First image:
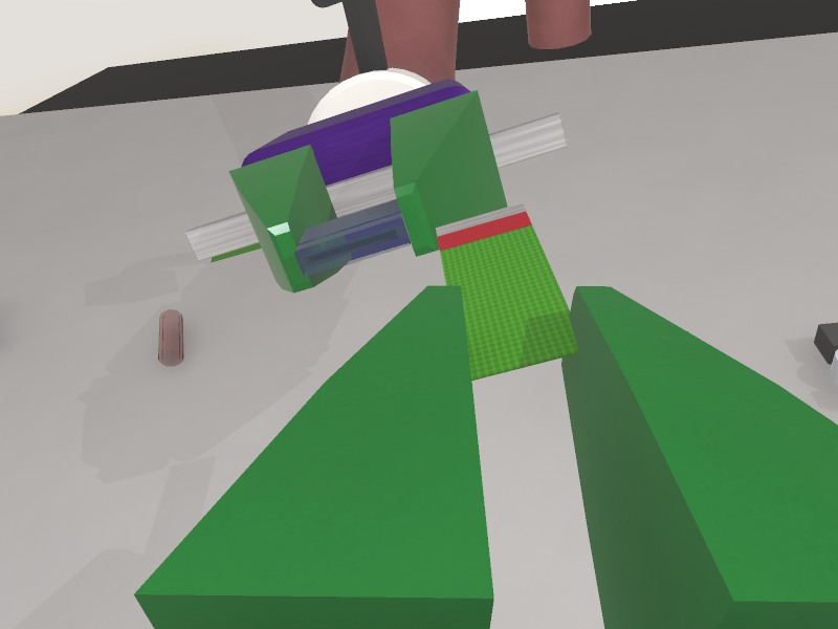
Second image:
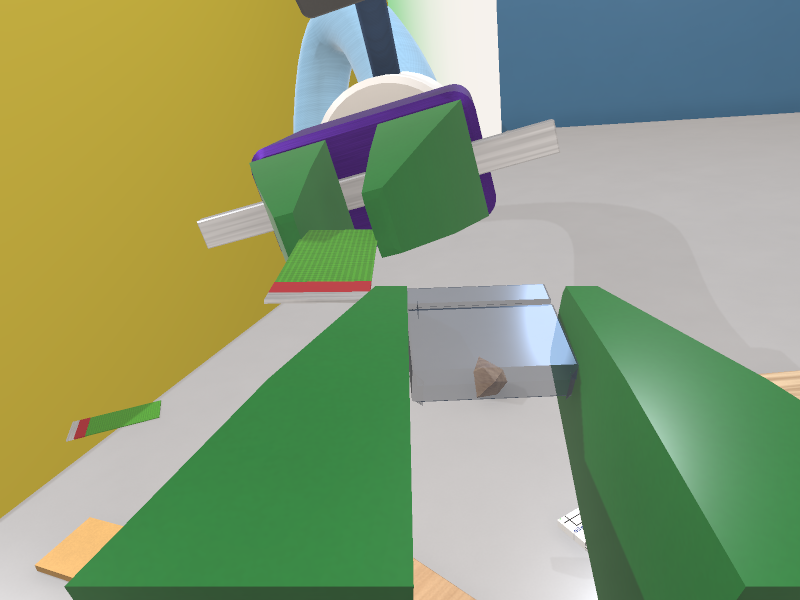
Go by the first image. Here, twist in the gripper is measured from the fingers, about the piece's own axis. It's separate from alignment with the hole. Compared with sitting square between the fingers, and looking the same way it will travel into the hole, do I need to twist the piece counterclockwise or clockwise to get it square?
clockwise
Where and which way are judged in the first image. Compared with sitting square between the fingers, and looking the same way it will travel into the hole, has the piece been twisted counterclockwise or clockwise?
counterclockwise
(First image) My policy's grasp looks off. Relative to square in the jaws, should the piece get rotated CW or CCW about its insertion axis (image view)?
CW
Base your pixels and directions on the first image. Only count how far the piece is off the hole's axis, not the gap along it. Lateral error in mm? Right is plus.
29.4 mm
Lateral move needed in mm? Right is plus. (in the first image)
-29.4 mm
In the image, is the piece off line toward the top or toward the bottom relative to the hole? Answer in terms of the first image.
Toward the top
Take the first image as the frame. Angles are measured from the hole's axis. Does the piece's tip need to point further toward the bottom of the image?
Yes
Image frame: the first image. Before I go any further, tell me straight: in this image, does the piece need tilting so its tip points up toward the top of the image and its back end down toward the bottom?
No
